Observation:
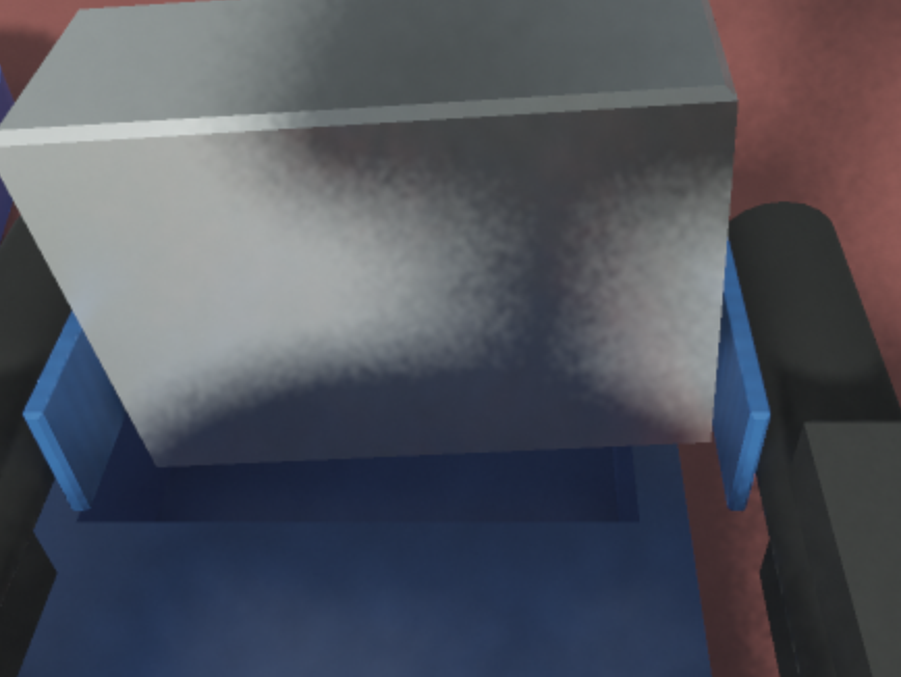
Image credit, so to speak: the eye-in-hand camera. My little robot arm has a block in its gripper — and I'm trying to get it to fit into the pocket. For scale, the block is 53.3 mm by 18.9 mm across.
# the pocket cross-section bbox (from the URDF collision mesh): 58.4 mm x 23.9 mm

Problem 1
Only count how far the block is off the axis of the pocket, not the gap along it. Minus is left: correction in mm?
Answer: -8 mm

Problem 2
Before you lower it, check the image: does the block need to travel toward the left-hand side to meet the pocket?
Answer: Yes

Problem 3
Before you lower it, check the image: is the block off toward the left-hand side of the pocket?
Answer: No

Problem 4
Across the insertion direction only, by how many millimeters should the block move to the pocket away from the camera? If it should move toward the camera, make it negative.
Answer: +4 mm

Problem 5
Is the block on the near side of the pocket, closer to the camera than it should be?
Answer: Yes

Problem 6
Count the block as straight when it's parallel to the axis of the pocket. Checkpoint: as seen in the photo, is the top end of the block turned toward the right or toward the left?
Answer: left
